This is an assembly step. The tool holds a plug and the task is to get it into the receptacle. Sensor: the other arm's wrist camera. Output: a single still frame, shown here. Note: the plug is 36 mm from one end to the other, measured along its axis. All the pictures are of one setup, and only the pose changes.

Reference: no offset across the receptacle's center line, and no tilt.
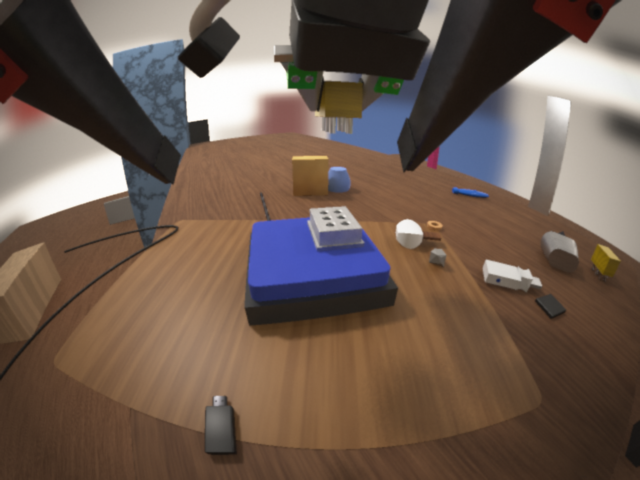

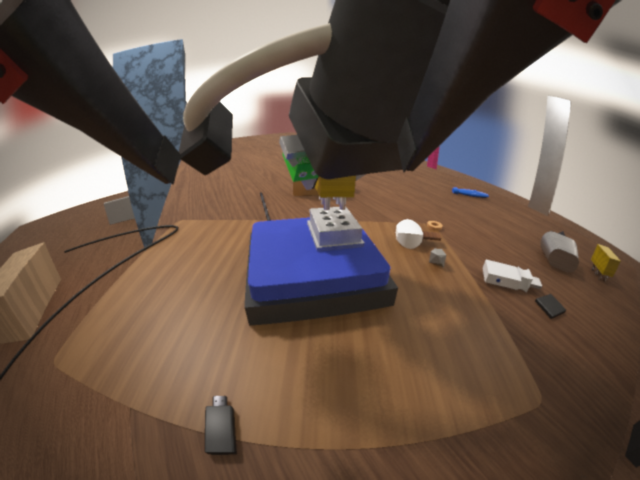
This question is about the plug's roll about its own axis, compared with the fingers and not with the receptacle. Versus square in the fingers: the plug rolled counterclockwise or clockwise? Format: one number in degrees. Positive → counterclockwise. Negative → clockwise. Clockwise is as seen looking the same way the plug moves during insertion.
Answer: -17
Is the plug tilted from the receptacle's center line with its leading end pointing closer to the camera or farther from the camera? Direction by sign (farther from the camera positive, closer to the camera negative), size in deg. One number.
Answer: -1
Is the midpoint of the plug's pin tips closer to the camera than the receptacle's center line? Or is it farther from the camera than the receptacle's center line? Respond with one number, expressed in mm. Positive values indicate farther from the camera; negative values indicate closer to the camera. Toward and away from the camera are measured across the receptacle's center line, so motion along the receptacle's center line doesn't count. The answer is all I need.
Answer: -0.6
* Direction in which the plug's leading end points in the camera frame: [-0.04, 0.88, 0.47]

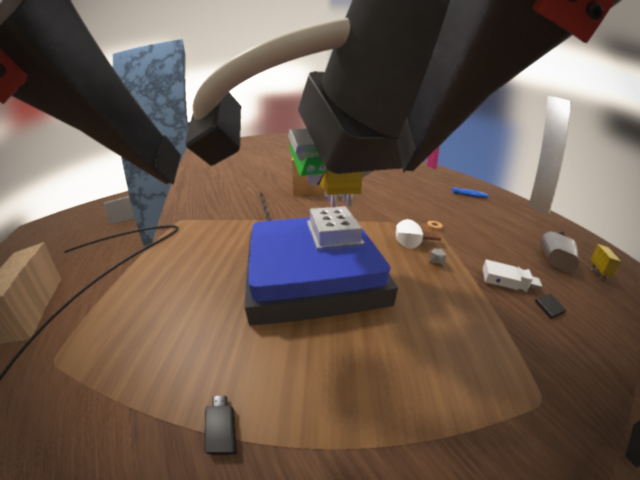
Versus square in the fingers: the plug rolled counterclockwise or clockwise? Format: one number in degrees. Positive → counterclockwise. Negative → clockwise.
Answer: -16
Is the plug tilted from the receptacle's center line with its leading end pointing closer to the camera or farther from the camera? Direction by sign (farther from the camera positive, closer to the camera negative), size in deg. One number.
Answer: 0
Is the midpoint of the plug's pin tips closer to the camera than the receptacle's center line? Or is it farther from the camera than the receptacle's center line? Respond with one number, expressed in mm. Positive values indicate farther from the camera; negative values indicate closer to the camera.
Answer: -0.2
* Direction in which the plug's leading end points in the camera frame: [0.00, 0.87, 0.49]

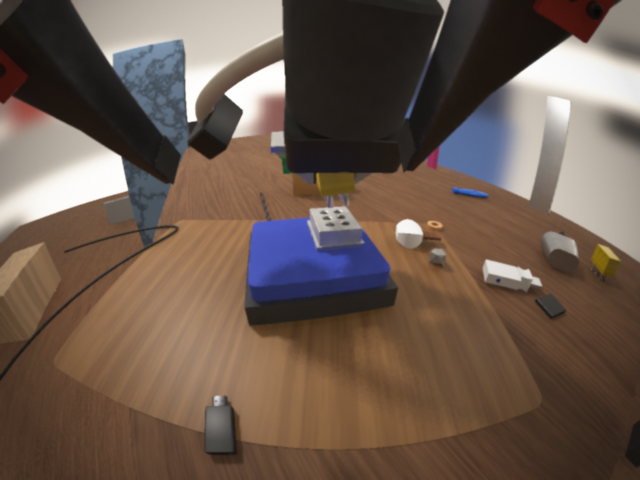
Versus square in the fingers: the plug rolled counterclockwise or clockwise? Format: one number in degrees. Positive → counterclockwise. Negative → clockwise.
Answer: 0
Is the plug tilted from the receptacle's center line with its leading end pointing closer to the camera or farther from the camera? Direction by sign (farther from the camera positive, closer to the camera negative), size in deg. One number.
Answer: -2
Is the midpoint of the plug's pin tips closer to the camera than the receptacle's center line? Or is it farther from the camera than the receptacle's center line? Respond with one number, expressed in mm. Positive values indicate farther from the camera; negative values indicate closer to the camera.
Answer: 4.7
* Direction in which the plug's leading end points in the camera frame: [0.12, 0.89, 0.45]

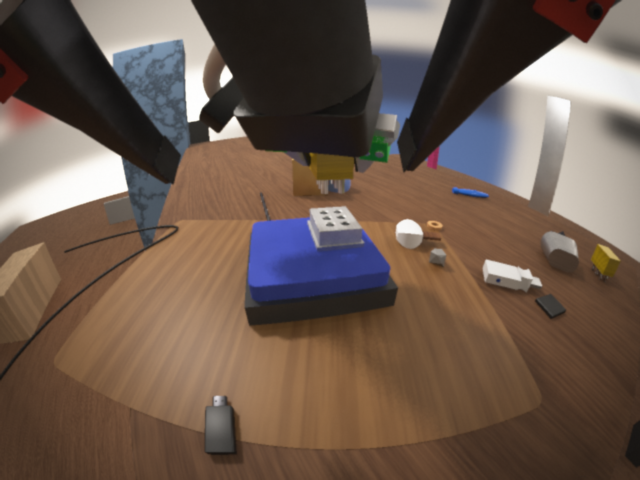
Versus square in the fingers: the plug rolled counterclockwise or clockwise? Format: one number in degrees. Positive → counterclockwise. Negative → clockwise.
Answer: 30
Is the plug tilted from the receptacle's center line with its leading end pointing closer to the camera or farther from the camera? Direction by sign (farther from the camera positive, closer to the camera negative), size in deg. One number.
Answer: 0
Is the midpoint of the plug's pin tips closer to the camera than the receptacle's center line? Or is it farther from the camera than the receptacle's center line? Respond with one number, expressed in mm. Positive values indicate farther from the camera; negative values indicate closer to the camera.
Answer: -6.4
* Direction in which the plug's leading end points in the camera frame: [0.00, 0.87, 0.49]

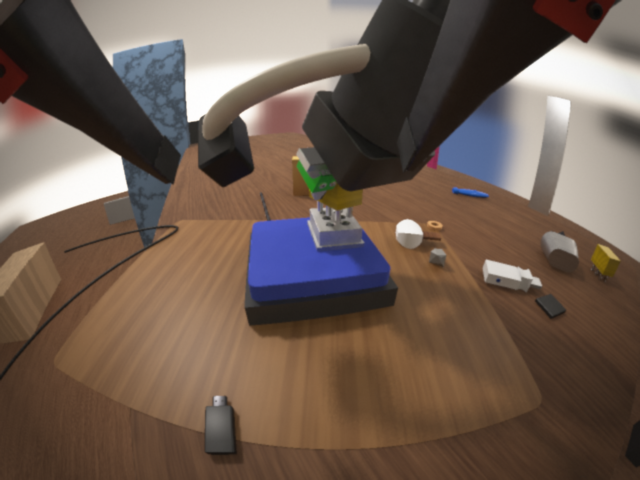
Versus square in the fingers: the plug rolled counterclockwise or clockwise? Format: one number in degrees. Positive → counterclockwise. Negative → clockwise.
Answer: 0
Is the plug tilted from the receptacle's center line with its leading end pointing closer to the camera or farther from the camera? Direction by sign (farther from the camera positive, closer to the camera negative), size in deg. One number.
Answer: 0
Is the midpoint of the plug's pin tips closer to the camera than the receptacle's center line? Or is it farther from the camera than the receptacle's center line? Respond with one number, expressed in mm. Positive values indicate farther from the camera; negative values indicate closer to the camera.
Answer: 3.1
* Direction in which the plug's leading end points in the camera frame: [0.00, 0.87, 0.49]

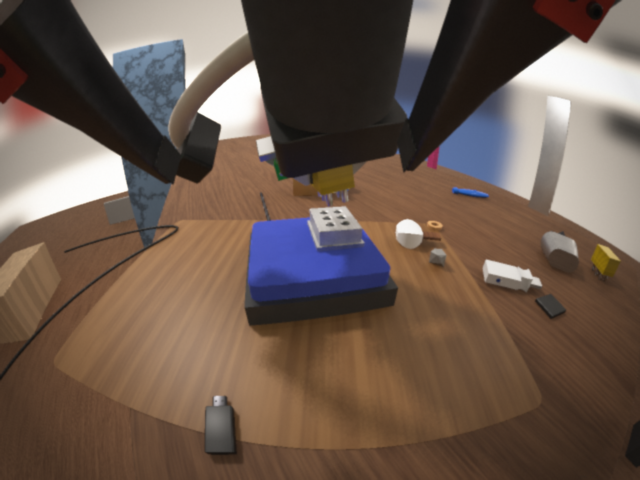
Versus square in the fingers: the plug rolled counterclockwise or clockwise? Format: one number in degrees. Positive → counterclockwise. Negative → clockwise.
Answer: 5
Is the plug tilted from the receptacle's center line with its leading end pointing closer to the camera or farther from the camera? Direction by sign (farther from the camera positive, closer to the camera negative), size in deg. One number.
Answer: 3
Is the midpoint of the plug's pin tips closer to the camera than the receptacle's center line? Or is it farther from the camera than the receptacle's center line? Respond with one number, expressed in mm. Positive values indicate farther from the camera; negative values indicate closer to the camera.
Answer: -2.9
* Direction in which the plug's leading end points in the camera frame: [0.17, 0.84, 0.51]

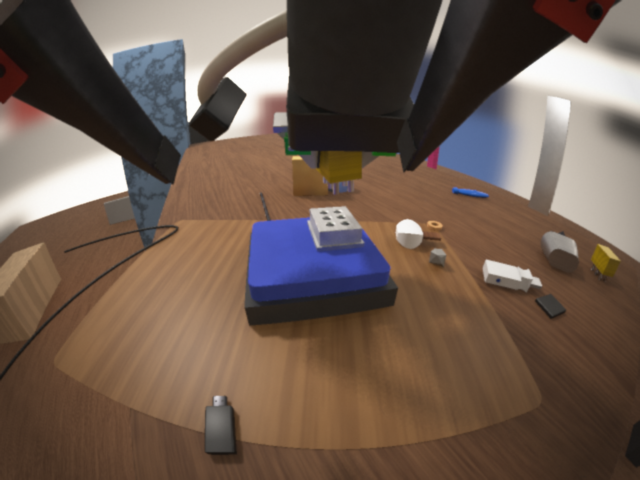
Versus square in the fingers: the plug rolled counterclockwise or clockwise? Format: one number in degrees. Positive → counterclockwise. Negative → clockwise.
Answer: 13
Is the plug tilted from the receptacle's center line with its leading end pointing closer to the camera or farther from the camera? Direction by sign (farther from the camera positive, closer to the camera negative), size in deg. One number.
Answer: 7
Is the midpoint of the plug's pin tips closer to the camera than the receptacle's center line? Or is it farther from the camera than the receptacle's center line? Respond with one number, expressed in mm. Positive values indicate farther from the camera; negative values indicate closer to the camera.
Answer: 6.0
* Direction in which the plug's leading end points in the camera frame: [0.07, 0.81, 0.58]
